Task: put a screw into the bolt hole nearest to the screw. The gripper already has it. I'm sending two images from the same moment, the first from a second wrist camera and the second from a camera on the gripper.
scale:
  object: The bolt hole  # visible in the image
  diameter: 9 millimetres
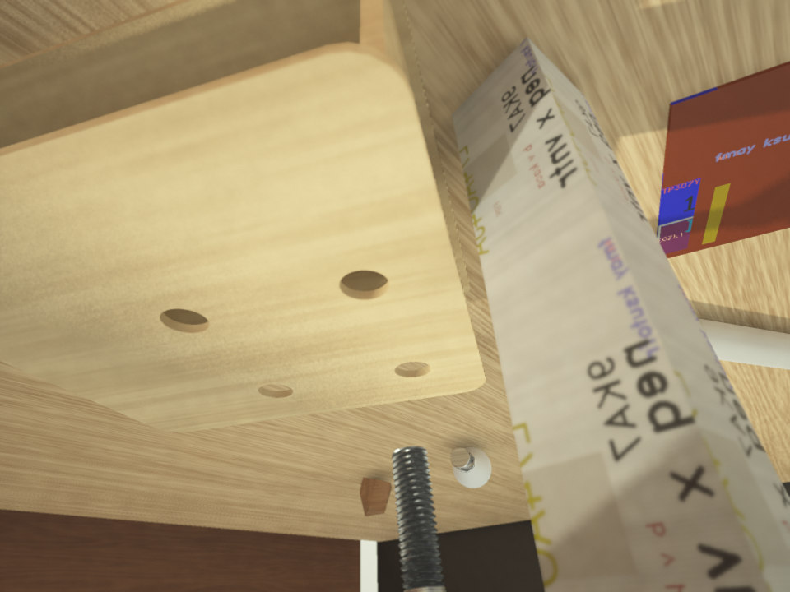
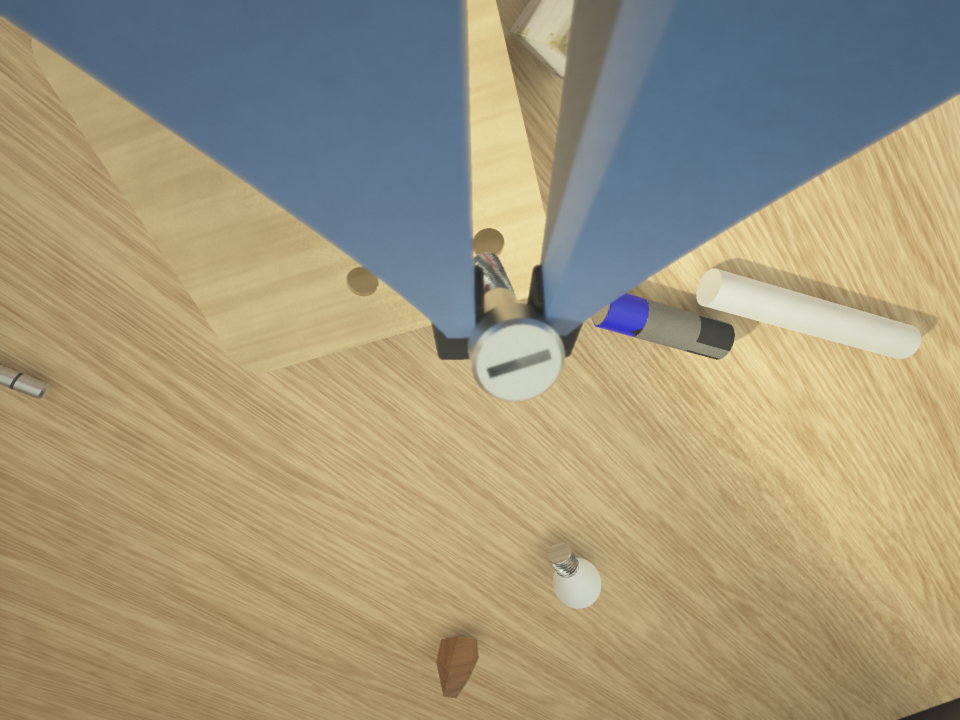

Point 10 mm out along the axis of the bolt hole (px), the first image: x=415, y=408
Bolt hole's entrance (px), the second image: x=488, y=243
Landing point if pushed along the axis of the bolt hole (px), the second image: x=480, y=237
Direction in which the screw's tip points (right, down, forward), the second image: [-0.10, -0.46, 0.88]
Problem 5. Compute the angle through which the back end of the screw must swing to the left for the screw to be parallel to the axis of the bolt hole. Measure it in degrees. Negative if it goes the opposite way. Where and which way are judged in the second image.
3
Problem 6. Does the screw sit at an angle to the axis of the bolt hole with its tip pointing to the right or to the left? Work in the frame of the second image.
Left
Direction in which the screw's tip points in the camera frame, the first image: [-0.08, -0.76, 0.65]
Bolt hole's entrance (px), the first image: x=412, y=369
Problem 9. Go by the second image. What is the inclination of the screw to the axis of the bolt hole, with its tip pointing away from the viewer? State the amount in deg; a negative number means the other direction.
5
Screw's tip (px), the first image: x=409, y=451
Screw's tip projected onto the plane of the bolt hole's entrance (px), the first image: x=404, y=366
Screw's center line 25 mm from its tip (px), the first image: x=423, y=587
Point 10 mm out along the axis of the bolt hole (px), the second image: x=491, y=257
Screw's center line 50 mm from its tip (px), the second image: x=518, y=362
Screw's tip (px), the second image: x=485, y=267
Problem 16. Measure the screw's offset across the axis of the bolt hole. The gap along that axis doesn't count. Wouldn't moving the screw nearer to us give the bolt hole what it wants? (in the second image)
No
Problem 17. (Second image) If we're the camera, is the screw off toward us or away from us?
toward us
